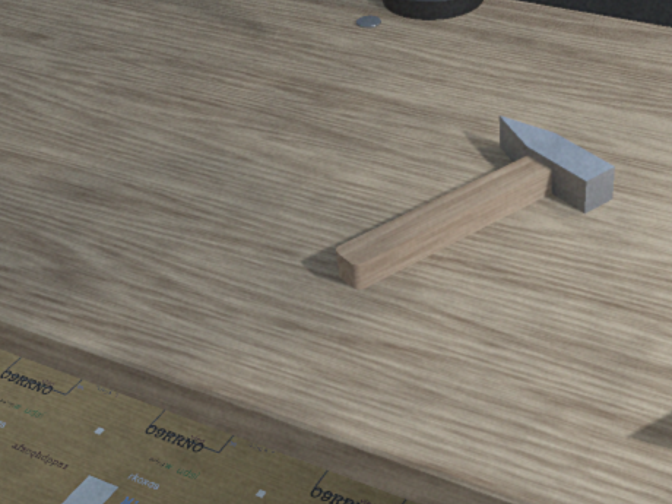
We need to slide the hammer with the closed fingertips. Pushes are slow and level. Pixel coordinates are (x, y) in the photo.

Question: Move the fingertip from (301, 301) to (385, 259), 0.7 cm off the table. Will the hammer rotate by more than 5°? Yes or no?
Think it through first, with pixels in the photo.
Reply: In the photo, it goes mostly right.
The center of mass is at (547, 170). Projected to the push's height, it's at (547, 177).
The push's line passes through the center of mass.
Pushing right, through the center of mass, slides it with almost no turn.
Answer: No
